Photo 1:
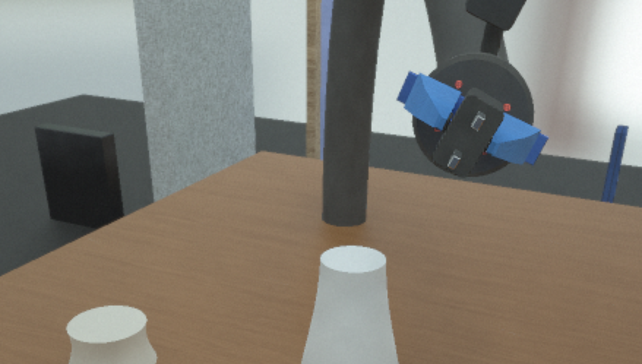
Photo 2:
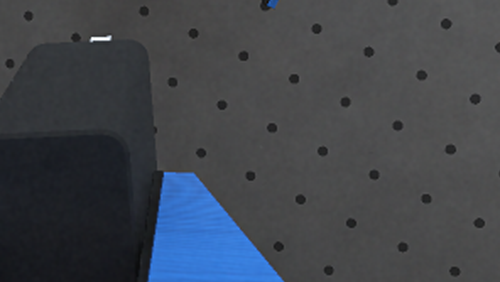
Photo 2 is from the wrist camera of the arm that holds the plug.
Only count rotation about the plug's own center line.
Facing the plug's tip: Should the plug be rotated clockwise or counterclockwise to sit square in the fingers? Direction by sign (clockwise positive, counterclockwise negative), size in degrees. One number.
-5

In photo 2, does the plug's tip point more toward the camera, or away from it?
away

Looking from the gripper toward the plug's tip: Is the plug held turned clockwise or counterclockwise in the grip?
counterclockwise
